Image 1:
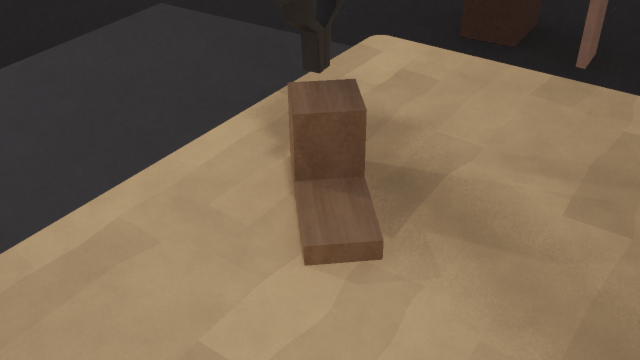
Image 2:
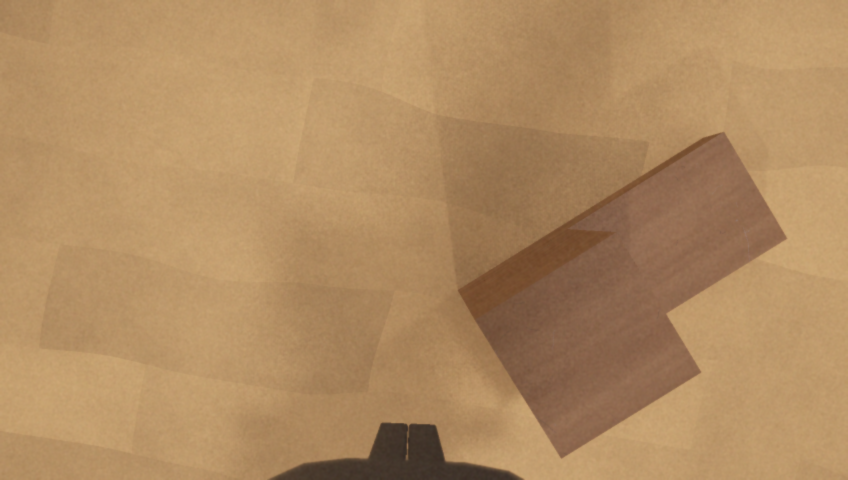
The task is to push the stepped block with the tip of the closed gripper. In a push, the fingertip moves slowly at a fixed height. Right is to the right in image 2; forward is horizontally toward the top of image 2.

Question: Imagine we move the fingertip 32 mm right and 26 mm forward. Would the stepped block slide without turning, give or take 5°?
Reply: Yes.
